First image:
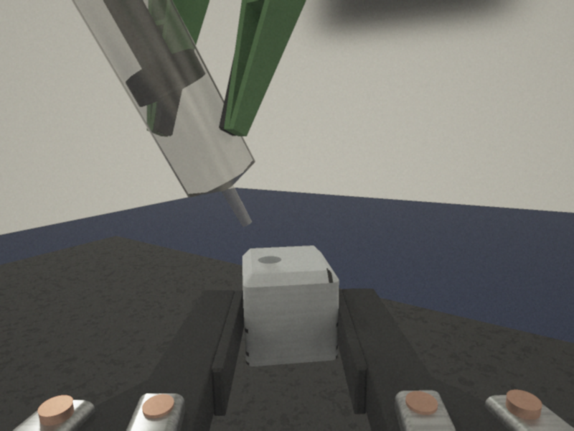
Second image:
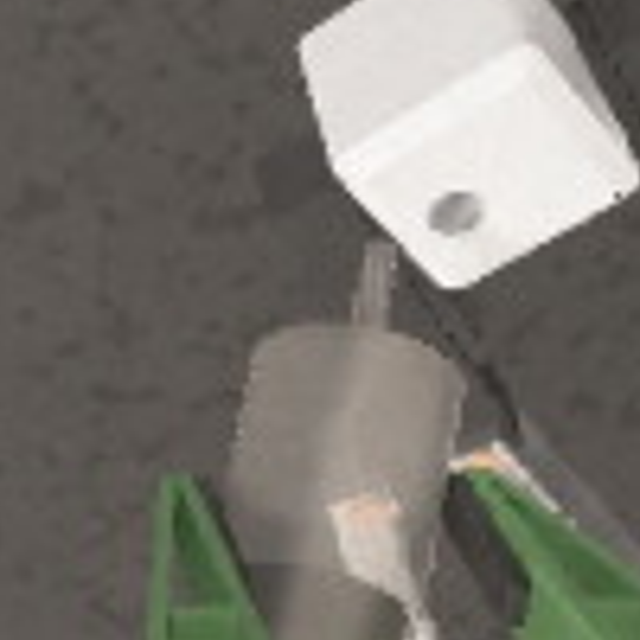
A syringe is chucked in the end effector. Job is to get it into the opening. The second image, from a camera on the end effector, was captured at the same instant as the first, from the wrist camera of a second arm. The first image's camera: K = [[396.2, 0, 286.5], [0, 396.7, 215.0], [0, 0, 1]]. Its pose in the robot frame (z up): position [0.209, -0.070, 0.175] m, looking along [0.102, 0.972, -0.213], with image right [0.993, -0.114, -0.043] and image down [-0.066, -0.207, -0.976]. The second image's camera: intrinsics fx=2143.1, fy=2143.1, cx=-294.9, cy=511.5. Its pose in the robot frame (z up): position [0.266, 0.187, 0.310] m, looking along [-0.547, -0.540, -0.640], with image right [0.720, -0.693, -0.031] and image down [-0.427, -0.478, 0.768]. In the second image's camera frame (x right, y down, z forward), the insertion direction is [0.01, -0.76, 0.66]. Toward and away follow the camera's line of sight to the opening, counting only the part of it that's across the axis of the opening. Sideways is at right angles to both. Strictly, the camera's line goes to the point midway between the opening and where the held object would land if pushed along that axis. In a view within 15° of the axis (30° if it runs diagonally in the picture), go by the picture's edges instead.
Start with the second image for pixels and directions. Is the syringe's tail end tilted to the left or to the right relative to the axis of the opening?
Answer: Left

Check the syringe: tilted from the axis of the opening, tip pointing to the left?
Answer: No

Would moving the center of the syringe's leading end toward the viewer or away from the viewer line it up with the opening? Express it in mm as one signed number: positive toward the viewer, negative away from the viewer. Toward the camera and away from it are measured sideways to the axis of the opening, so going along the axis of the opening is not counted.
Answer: -6.2

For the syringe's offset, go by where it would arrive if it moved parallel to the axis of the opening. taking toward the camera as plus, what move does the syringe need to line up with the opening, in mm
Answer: -6.2 mm

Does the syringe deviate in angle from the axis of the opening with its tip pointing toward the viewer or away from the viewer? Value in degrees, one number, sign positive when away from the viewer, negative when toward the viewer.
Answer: -12.0

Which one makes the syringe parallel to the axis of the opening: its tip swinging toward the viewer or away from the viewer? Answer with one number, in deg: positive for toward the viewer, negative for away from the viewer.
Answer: -12.0
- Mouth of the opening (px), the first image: (269, 259)
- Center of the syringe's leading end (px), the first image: (247, 223)
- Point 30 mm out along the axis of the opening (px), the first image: (266, 142)
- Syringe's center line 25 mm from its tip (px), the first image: (201, 141)
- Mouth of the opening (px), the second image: (456, 213)
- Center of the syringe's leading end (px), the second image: (383, 247)
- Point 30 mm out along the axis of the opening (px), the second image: (526, 423)
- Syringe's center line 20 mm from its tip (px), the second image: (347, 424)
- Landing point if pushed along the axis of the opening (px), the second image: (368, 196)
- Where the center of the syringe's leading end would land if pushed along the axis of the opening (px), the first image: (248, 251)

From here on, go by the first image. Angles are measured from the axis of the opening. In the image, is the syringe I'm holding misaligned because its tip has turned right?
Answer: Yes
